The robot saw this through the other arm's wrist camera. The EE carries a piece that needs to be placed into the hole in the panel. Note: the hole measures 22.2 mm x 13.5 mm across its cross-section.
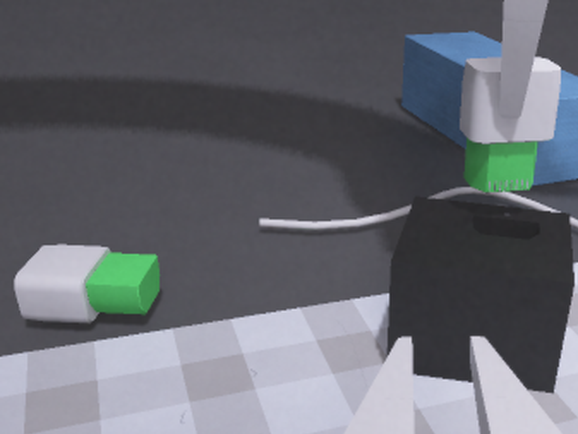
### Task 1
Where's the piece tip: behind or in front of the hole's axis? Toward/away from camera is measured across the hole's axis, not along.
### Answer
Behind

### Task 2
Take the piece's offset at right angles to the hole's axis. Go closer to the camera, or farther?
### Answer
Closer.

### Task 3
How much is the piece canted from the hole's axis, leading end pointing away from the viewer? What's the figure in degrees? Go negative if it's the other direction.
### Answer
-1

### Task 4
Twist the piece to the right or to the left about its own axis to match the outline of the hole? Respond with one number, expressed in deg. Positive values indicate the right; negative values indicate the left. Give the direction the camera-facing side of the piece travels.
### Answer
-23

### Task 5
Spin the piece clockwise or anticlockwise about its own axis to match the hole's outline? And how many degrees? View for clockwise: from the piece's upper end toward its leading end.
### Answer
Clockwise, 23 deg

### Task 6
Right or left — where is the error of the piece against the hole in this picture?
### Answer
Left

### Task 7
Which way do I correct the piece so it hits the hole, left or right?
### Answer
right

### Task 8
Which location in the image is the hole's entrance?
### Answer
[505, 227]

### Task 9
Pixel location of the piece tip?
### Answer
[500, 184]

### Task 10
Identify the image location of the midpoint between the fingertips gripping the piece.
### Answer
[511, 105]

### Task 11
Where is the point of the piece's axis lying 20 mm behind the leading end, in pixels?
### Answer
[506, 125]

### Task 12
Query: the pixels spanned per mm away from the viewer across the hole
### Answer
1.3

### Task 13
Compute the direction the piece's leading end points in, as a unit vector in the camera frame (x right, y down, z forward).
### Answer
[-0.04, 0.86, 0.51]

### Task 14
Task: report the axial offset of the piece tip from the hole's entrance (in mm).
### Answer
10 mm

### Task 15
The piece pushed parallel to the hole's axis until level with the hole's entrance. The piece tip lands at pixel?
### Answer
[497, 211]
